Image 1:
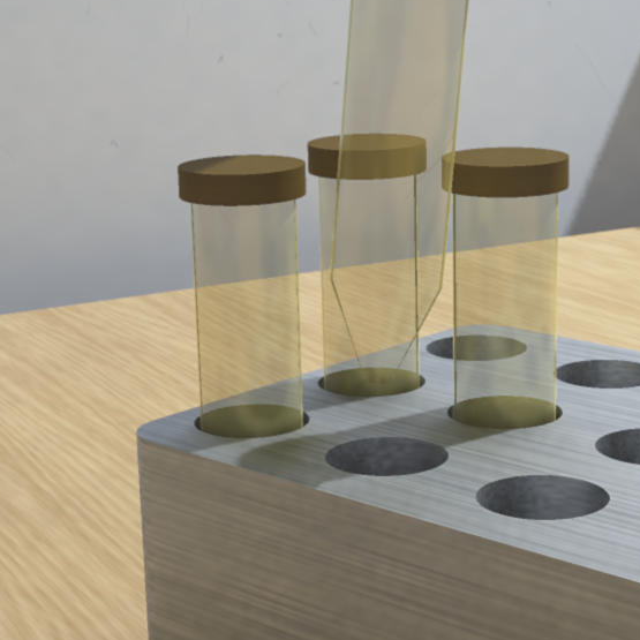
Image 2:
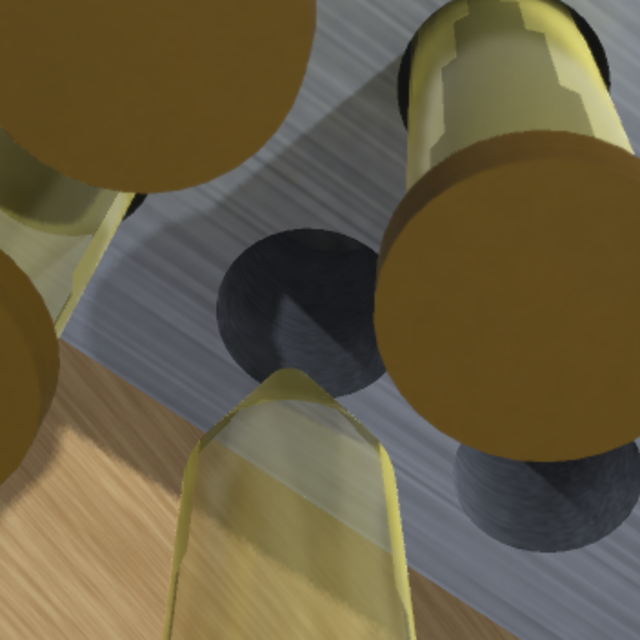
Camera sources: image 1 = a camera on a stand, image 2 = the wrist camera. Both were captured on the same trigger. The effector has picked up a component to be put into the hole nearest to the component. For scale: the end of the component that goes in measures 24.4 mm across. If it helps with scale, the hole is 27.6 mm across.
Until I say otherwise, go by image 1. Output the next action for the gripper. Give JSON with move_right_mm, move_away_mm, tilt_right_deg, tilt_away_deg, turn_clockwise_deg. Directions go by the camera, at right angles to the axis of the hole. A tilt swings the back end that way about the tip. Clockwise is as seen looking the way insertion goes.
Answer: {"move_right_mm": 1.6, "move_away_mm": 0.7, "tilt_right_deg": -6, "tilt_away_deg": 0, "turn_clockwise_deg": 0}
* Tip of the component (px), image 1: [378, 379]
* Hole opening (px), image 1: [386, 455]
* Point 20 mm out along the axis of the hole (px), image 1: [385, 369]
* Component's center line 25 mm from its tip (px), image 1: [387, 268]
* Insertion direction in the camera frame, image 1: [0.02, 0.96, 0.27]
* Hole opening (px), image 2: [311, 316]
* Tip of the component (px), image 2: [289, 388]
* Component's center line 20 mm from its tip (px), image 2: [289, 481]
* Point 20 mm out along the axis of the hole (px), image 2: [299, 392]
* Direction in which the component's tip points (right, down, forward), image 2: [0.00, -0.36, 0.93]
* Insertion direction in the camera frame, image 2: [0.10, -0.36, 0.93]
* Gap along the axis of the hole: 18 mm
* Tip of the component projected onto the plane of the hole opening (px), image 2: [301, 320]
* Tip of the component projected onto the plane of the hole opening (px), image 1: [379, 457]
